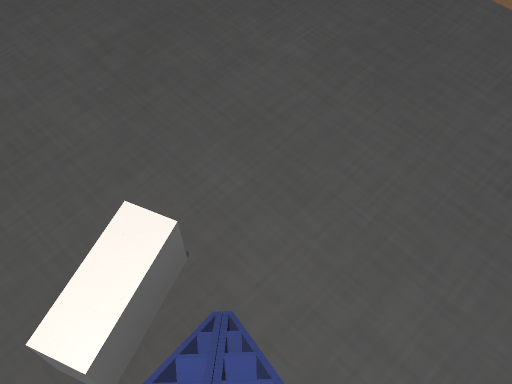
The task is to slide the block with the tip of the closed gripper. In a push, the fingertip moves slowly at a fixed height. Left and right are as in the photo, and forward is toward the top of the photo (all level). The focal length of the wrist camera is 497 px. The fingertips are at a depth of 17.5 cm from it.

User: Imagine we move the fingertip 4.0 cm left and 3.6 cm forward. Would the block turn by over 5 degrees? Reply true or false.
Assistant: true

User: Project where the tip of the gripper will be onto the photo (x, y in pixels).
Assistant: [123, 238]

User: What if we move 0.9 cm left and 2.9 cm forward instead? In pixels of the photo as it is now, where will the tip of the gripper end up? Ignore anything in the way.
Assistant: [203, 255]

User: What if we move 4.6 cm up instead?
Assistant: [213, 272]
